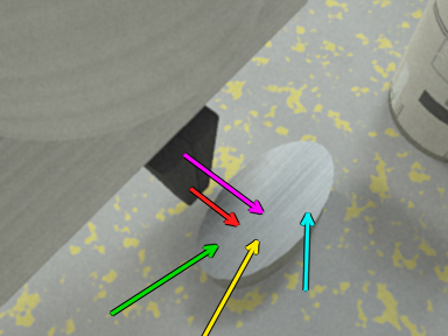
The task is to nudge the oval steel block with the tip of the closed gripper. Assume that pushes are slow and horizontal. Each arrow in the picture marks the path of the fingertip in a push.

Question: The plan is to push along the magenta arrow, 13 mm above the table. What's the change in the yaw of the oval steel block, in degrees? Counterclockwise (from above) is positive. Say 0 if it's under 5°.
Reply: 0
